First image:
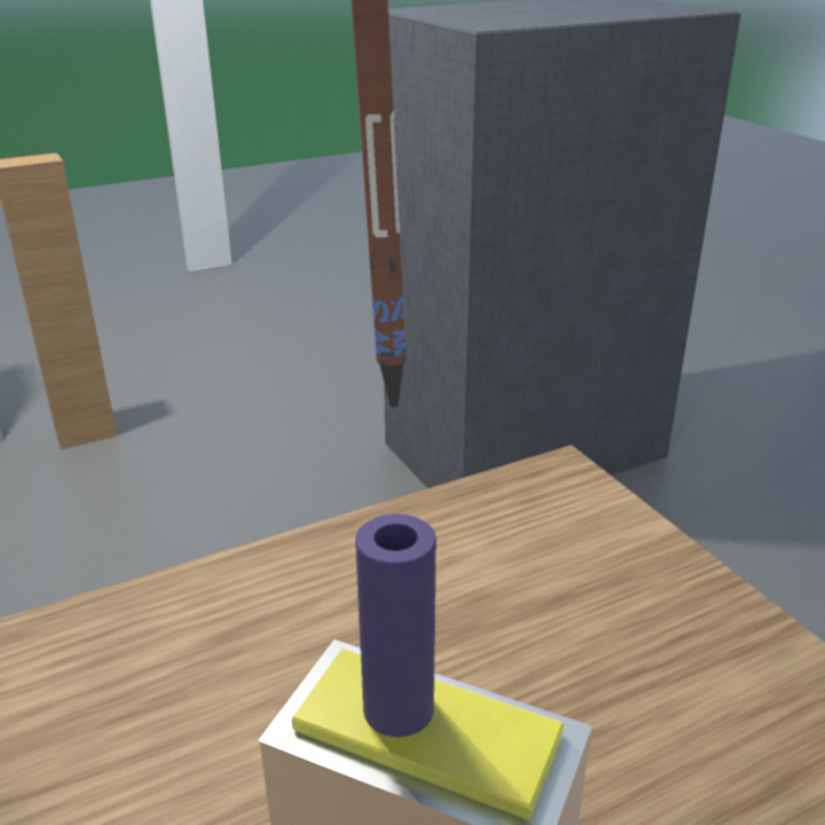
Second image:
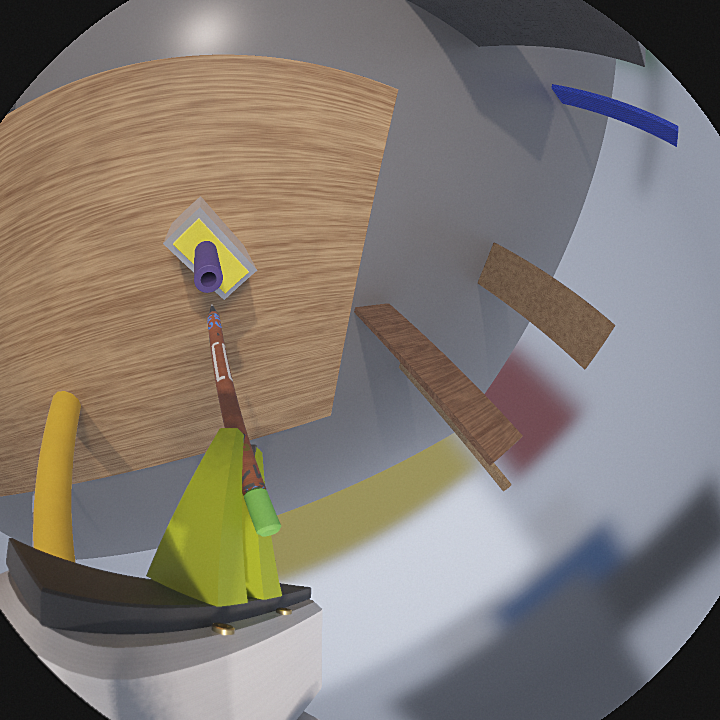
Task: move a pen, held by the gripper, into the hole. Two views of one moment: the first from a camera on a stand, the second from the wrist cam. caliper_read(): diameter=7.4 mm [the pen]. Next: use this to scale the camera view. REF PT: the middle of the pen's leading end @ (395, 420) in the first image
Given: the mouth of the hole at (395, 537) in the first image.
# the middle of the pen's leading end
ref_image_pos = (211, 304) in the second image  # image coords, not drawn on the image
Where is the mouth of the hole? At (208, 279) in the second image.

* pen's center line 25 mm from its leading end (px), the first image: (389, 328)
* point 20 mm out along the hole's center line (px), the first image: (394, 476)
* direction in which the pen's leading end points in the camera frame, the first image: [0.04, 0.88, 0.48]
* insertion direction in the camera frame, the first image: [0.00, 0.86, 0.51]
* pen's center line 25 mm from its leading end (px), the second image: (214, 324)
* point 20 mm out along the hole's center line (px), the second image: (210, 291)
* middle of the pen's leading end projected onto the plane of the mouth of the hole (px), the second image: (208, 280)
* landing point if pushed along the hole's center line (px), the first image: (396, 538)
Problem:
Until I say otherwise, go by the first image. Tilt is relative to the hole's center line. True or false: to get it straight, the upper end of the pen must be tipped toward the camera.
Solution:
True
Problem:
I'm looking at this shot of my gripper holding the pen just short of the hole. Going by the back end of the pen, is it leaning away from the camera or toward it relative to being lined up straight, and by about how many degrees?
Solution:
Away from the camera, 2°
